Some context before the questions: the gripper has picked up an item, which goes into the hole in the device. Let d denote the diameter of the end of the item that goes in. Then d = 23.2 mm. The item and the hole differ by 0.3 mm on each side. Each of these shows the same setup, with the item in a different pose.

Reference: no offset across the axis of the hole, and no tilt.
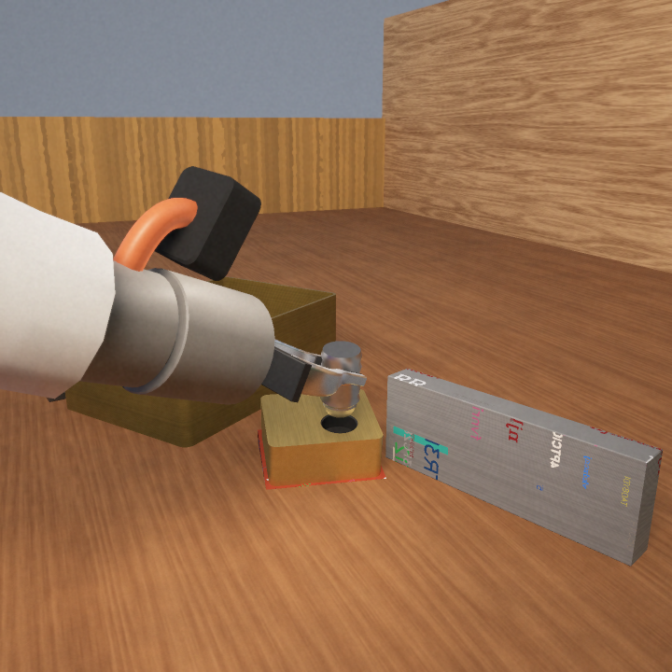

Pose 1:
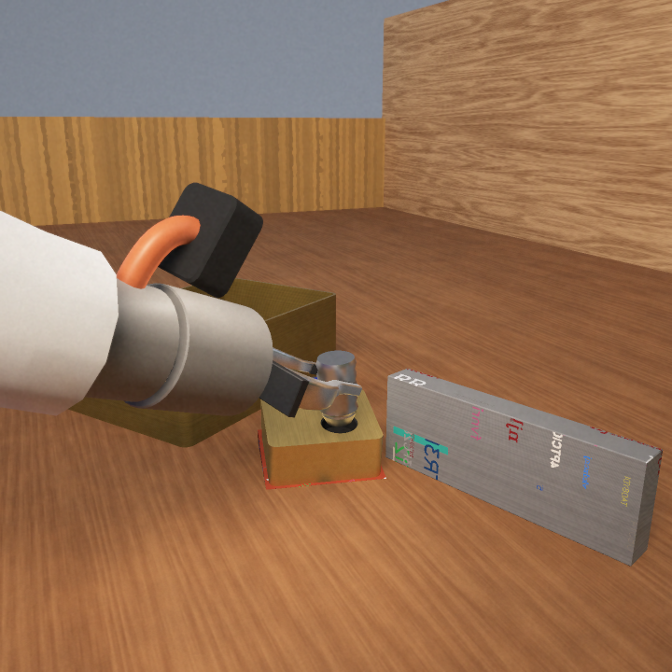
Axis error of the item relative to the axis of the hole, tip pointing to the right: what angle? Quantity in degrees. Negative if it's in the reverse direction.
4

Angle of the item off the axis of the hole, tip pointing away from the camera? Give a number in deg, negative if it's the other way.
-4

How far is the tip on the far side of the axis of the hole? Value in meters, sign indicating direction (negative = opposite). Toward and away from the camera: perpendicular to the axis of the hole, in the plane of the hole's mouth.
0.0000

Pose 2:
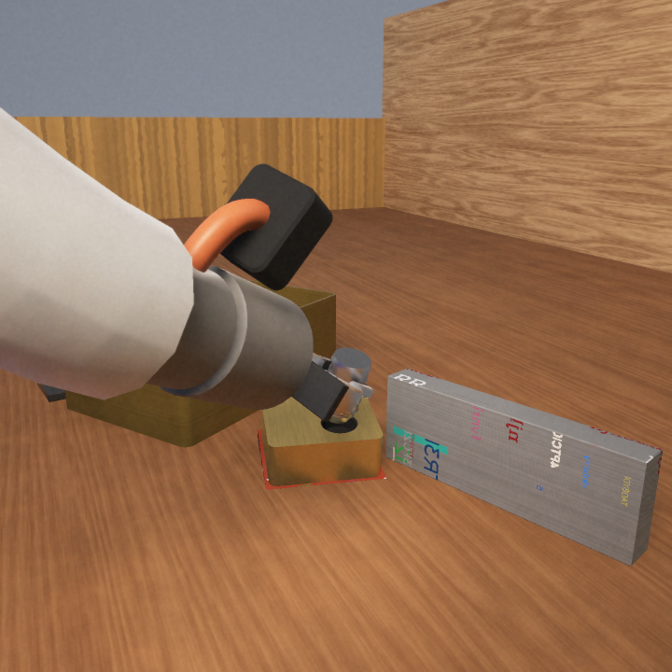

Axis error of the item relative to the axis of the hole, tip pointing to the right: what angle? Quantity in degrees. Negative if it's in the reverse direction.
-12

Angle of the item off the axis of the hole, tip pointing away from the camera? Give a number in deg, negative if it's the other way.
3

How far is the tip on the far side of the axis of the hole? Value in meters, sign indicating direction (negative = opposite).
-0.0039

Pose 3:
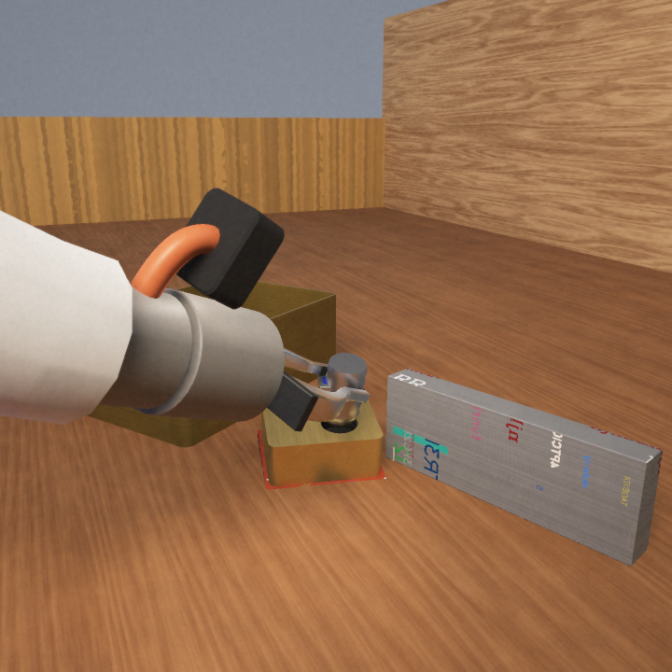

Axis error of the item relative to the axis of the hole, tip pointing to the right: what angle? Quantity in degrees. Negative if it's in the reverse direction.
-5

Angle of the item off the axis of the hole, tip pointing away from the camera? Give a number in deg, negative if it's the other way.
5

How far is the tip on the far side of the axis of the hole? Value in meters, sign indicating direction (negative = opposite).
0.0019
